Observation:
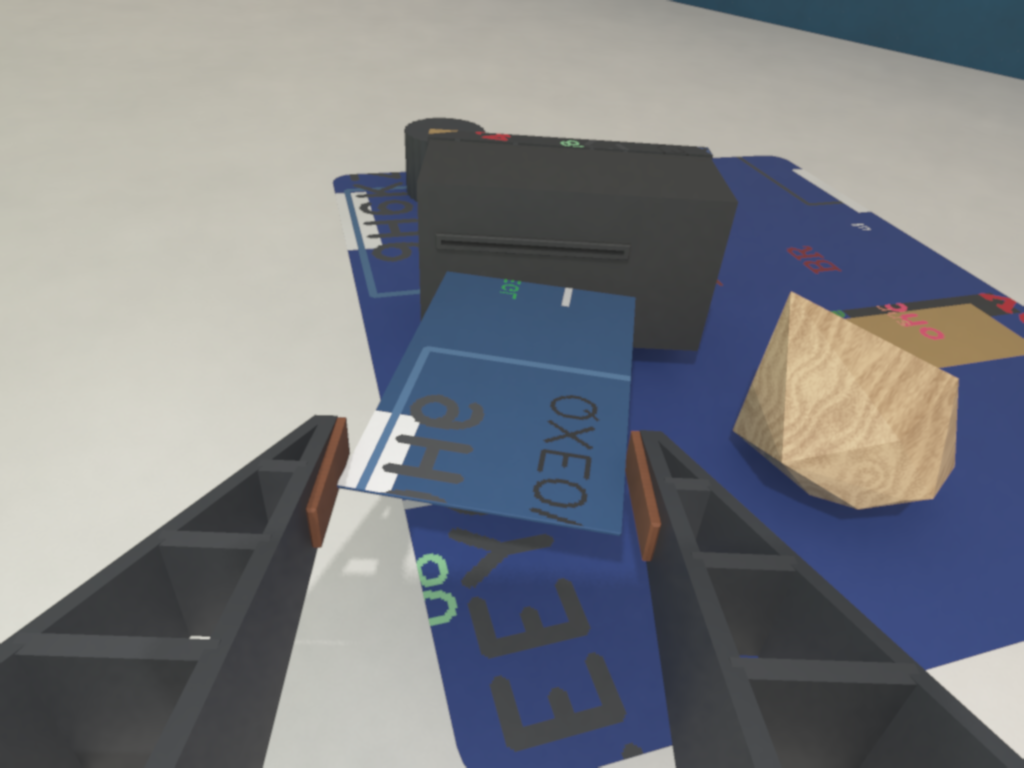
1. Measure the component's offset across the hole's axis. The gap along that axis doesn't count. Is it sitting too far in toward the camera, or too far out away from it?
Too far out away from it

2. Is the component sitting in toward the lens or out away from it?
out

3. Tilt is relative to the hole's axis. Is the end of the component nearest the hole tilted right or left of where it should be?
right

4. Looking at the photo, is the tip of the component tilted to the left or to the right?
To the right.

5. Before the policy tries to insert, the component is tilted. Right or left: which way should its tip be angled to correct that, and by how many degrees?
Left, 9.3 degrees

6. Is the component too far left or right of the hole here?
right

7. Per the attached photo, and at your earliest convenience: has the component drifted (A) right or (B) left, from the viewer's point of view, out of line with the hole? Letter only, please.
A

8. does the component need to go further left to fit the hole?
yes
